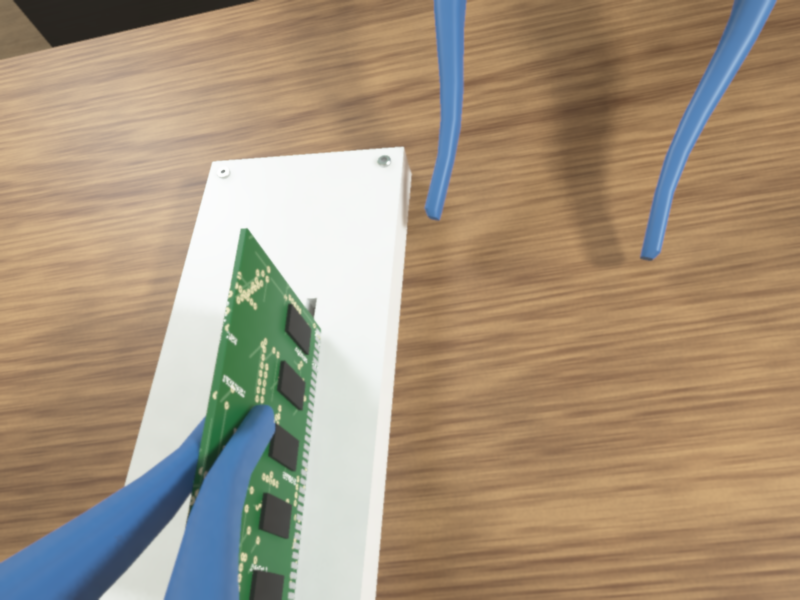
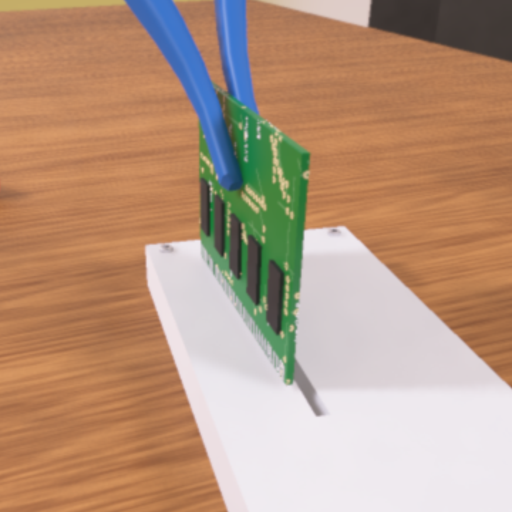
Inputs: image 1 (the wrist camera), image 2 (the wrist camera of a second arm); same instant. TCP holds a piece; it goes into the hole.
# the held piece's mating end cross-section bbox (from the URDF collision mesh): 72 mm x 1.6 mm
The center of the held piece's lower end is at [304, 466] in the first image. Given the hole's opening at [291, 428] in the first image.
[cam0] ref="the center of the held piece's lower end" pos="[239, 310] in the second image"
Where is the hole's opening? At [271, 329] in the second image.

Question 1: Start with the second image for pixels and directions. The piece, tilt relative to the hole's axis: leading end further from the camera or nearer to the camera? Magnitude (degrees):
0 degrees
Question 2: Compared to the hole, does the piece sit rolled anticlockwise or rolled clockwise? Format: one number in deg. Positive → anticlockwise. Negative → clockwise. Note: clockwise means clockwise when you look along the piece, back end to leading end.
3
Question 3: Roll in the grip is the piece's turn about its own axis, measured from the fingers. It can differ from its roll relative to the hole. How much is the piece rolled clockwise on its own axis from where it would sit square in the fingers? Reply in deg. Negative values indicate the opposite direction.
2
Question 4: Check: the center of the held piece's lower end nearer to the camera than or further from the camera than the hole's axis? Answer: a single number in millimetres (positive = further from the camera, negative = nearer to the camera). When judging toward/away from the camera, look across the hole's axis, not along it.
7.5
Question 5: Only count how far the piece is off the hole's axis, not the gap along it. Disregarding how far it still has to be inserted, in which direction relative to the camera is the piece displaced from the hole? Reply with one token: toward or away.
away
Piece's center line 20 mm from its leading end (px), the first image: [273, 444]
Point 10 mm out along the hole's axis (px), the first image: [276, 416]
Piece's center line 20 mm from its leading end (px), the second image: [241, 233]
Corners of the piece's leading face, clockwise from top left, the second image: [201, 257], [207, 256], [290, 381], [283, 382]
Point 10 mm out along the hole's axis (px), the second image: [272, 292]
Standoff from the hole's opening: 1.2 mm
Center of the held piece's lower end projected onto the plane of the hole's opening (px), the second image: [239, 314]
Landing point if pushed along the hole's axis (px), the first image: [306, 467]
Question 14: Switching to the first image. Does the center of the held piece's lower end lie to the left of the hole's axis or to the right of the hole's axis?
Right
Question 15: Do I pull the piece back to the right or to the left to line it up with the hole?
left
